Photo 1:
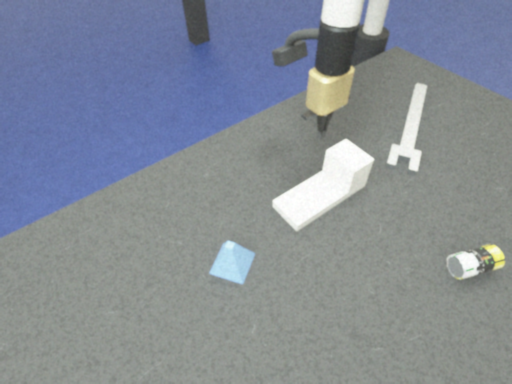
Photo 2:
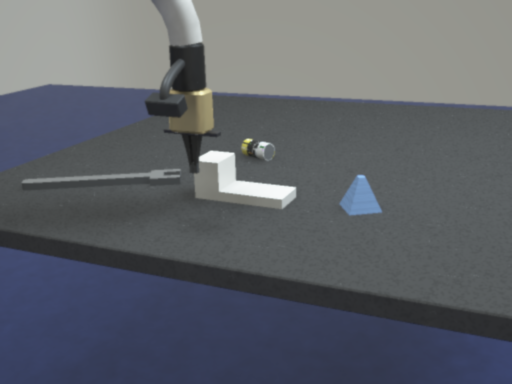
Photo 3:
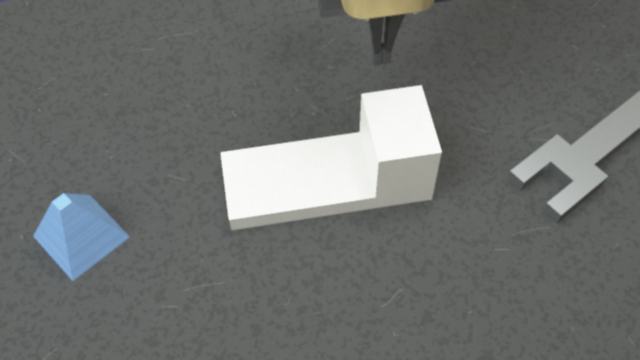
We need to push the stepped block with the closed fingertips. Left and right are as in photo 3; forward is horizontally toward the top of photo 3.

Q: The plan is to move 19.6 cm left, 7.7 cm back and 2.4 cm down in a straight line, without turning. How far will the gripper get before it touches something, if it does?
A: All the way
